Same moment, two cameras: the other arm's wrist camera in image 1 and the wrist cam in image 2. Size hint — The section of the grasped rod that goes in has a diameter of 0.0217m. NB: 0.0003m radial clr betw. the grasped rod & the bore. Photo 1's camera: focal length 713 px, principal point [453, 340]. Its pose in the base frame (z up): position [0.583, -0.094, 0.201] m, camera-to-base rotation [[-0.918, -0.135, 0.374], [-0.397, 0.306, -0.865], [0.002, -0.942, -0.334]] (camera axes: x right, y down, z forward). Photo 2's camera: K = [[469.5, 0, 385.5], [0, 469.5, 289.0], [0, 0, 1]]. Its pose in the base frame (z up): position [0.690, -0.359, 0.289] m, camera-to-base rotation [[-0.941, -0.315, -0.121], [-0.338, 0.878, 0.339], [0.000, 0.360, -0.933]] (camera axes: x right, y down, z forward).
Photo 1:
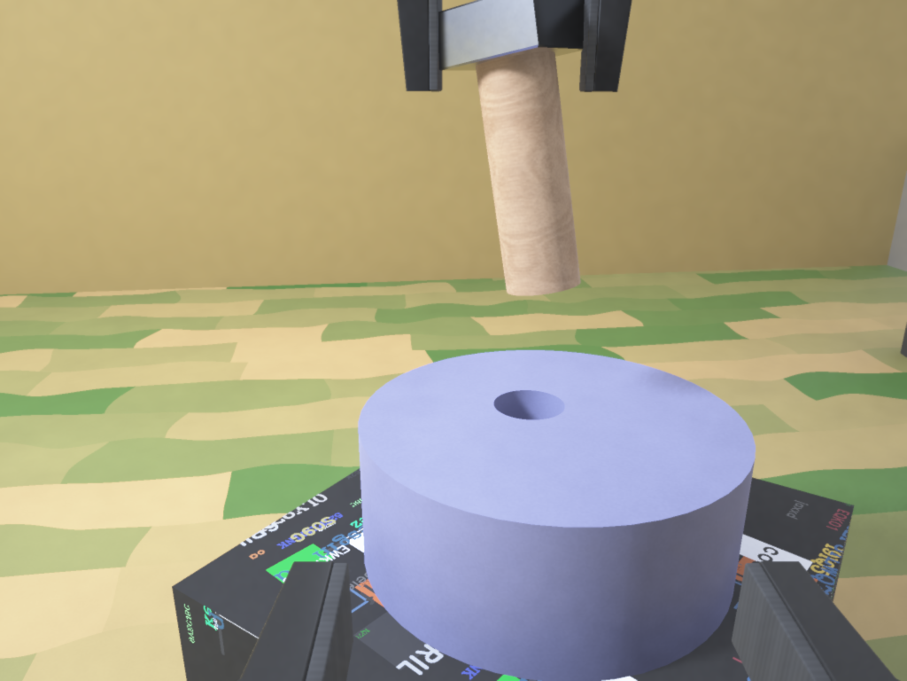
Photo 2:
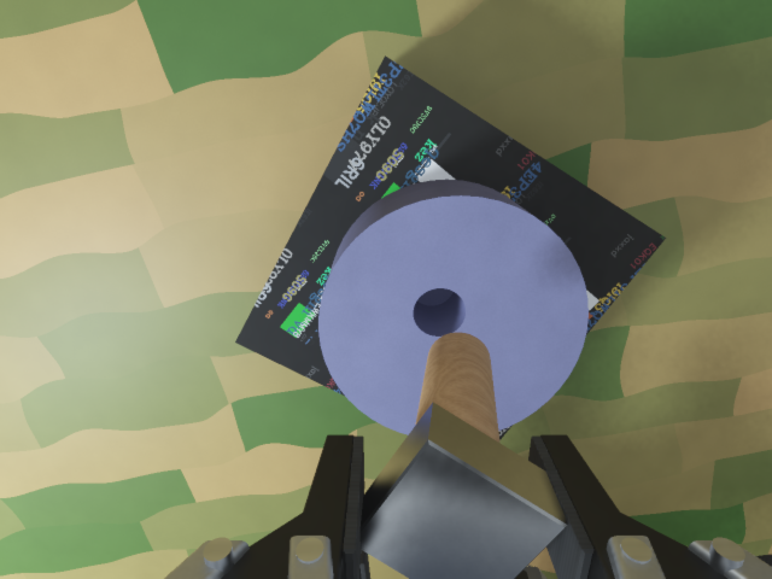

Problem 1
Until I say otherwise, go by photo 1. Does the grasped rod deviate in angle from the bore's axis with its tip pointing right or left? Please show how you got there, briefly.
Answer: Tip at [543, 286]
50 mm back along its center line: [521, 110]
If it were straight, that would be at [551, 107]
The difference has a component of 30.3 px left
At about 3.68 px/mm, that's 30.3 / 3.68 = 8.2 mm
Its tail end leans asin(8.2 / 50) = 9° that way, so its tip points right
So: right
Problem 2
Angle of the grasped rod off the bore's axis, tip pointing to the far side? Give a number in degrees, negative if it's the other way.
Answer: -3
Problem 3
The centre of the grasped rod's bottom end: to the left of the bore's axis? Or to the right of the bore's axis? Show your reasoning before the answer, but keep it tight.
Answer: Tip at [543, 286], bore at [529, 404]
Gap along the axis ≈ 38.6 mm
Pushed straight in, it lands at [538, 406]
Its miss has a component of 8.9 px right
Scale that way ≈ 3.21 px/mm
Offset = 8.9 / 3.21 = 2.8 mm
So: right
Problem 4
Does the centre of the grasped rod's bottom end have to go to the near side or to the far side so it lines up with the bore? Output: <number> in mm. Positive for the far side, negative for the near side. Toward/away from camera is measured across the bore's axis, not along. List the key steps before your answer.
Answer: Photo 1: tip at [543, 286], bore at [529, 404]
Photo 2: tip at [458, 361], bore at [439, 312]
Let g be the gap along the axis, d the offset away from photo 1's camera, and s the offset to the right in photo 1
s ≈ 2.8 mm
In photo 1 it looks 34.6 mm out along the axis: 0.91 g + 0.41 d = 34.6
In photo 2 it looks 17.9 mm out along the axis: 0.42 g - 0.86 d + 0.3 s = 17.9
Solving: g = 38.5 mm, d = -1.0 mm
So: 1.0
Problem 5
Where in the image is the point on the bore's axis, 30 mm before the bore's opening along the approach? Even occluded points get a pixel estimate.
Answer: [532, 313]
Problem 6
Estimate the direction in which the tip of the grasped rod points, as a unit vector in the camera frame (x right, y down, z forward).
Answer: [0.15, 0.95, 0.26]
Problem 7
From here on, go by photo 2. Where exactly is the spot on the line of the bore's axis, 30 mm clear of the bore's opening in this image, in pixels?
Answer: [448, 346]
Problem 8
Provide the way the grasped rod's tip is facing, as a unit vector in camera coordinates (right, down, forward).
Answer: [0.16, -0.29, 0.94]
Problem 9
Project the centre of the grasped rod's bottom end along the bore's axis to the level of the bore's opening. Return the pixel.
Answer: [445, 315]
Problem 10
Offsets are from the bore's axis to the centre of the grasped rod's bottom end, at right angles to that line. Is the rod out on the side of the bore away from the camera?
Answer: Yes
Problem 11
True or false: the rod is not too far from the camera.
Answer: False
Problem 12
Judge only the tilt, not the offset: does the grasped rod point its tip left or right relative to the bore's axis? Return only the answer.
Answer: right
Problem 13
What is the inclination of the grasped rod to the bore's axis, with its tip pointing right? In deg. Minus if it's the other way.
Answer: 8
